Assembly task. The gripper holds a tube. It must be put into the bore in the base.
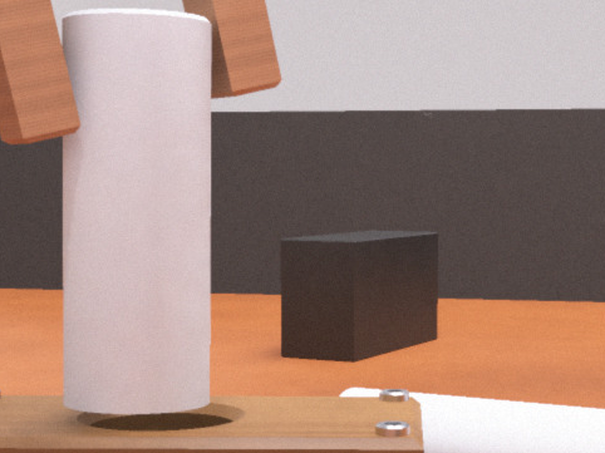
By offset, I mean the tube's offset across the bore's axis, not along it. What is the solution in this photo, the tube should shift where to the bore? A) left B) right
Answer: B
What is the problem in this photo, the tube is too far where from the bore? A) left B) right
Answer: A
